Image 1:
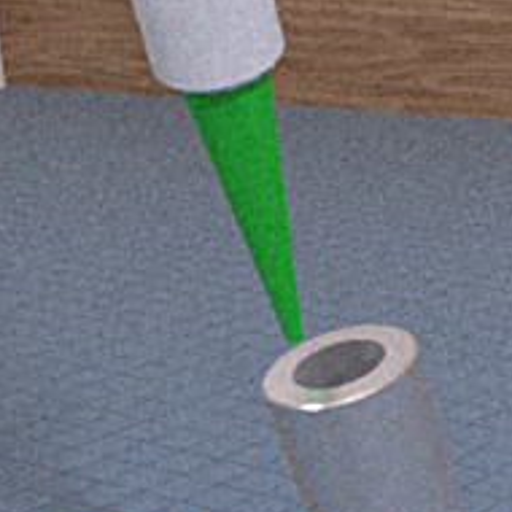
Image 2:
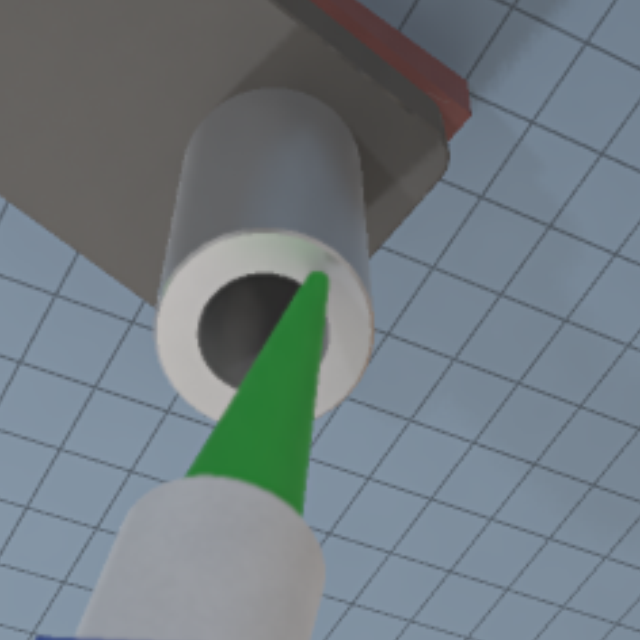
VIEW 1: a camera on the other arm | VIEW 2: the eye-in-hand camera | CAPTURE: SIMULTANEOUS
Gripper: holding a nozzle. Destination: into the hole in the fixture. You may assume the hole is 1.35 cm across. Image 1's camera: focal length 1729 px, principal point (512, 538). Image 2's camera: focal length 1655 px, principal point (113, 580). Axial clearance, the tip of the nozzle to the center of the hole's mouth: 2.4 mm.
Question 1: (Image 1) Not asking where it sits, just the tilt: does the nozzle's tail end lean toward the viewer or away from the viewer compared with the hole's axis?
Toward
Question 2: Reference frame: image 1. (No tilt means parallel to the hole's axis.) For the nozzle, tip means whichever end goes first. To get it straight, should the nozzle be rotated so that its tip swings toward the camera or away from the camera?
Toward the camera
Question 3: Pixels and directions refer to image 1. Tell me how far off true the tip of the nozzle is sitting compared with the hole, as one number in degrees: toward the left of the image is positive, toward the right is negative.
3°
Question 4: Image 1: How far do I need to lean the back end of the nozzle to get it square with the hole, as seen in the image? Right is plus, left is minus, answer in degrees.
-3°
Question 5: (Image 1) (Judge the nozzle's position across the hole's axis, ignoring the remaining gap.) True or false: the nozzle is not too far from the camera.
False
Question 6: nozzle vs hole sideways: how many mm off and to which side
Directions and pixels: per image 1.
4.7 mm, left
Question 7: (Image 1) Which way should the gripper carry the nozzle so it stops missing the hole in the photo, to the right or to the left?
It should carry it to the right.
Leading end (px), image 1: (294, 338)
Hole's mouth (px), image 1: (338, 363)
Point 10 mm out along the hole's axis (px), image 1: (317, 300)
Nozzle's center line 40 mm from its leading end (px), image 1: (227, 87)
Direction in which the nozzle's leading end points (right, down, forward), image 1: [0.12, 0.71, 0.70]
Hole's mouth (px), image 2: (263, 334)
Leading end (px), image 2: (317, 281)
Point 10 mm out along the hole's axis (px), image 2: (260, 377)
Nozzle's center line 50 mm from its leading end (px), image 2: (205, 607)
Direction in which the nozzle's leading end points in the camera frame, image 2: [0.26, -0.63, 0.73]
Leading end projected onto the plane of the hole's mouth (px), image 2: (317, 271)
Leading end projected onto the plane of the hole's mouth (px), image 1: (299, 353)
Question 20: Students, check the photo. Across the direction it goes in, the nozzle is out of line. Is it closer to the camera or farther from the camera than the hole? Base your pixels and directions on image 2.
Closer
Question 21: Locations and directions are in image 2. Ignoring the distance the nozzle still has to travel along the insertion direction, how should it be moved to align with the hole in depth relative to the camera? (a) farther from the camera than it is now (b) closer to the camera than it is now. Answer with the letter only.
a
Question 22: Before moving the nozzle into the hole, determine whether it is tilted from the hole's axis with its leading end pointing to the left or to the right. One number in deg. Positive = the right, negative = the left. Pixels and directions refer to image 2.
10
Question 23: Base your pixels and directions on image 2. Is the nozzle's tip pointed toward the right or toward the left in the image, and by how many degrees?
Toward the right, 10°
